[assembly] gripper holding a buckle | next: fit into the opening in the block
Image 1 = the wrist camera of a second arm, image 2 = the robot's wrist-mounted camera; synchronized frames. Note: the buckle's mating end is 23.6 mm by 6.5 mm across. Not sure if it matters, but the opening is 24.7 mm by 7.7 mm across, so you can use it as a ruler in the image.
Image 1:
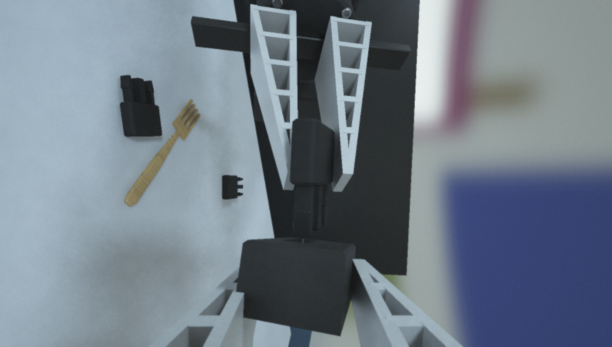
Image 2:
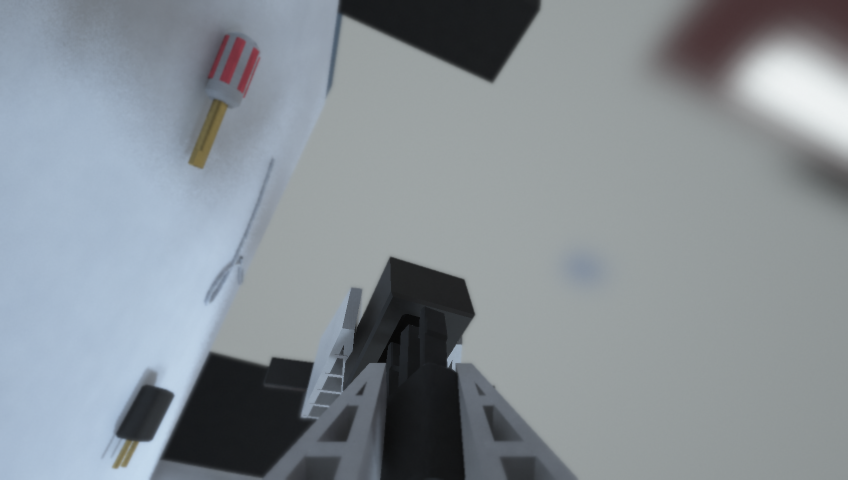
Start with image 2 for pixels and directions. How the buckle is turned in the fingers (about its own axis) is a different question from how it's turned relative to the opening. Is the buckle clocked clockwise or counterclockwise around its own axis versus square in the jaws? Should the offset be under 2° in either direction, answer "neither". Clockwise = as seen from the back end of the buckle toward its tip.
Clockwise

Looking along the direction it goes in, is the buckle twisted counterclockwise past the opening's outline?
No.

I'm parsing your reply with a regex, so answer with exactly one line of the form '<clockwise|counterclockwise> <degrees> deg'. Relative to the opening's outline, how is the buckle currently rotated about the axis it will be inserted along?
clockwise 6 deg

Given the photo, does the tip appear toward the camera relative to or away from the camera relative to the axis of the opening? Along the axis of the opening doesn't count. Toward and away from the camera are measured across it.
Toward

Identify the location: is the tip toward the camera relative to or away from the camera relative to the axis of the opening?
Toward

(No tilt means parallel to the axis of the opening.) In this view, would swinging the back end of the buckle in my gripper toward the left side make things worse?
Yes

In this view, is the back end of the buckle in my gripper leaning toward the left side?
Yes

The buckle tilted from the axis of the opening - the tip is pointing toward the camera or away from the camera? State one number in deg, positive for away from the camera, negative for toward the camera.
-10

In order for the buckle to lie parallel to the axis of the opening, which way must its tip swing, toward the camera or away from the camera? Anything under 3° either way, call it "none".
Away

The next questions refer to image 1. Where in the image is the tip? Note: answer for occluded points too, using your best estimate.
(311, 228)

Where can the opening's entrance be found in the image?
(302, 240)

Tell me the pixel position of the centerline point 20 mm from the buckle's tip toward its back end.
(313, 176)

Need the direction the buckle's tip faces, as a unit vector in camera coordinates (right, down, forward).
[-0.04, 1.00, 0.00]

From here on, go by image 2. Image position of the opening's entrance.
(399, 345)

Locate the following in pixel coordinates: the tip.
(415, 330)

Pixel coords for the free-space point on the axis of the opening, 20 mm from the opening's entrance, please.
(402, 404)

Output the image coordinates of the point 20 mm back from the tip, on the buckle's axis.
(414, 400)

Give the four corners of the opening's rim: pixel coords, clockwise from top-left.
(403, 312), (427, 319), (396, 374), (373, 369)

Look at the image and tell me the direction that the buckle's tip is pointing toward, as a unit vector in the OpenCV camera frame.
[0.00, -0.66, 0.75]

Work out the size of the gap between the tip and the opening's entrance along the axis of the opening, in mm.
4 mm

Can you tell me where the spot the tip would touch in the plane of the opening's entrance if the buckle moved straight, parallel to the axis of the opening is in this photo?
(414, 320)

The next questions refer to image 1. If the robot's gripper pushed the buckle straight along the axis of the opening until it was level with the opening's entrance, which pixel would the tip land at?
(310, 239)

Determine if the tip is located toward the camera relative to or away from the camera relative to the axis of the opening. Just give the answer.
Away

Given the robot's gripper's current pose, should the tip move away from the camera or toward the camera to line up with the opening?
Toward

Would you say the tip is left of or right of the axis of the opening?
Right

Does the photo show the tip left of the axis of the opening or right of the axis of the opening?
Right
